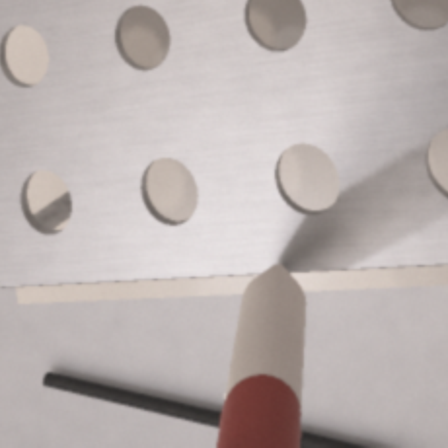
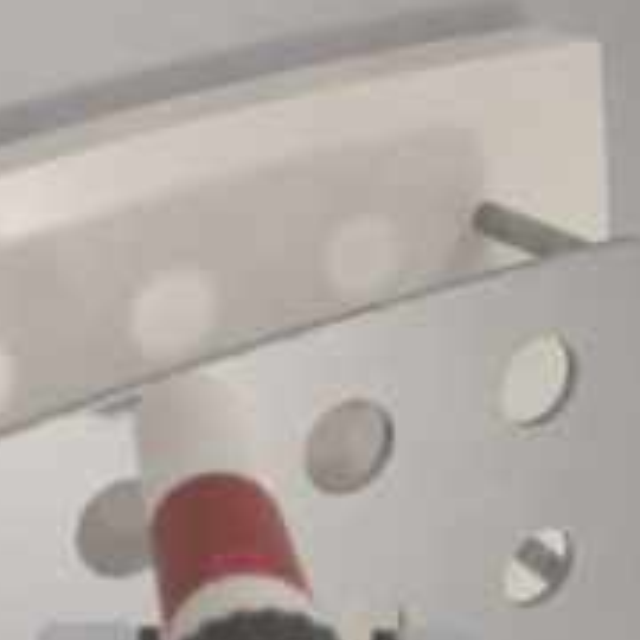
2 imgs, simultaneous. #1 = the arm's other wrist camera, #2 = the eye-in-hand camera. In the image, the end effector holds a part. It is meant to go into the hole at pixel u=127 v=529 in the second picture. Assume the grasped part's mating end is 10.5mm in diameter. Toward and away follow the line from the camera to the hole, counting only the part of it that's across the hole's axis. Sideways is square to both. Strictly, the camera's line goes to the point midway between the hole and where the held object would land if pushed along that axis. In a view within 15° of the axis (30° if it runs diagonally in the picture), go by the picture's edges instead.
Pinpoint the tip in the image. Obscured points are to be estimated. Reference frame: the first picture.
(277, 271)
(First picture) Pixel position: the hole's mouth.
(306, 179)
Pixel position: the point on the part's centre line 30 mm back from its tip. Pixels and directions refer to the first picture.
(263, 395)
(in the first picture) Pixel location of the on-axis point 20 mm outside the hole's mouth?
(258, 233)
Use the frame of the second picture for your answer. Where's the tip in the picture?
(179, 390)
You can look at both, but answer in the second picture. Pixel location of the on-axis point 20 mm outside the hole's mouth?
(209, 619)
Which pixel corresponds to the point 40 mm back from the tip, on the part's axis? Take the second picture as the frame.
(226, 571)
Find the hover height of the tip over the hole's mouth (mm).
1.1 mm
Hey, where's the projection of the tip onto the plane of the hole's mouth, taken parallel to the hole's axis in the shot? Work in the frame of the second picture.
(174, 387)
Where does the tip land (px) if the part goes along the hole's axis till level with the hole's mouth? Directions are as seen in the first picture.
(280, 268)
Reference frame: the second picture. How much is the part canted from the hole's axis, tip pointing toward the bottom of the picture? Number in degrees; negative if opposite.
-13
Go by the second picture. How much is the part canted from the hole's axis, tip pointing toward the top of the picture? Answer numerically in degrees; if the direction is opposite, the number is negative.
+13
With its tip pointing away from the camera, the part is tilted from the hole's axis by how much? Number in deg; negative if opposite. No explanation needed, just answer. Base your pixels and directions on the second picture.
+15
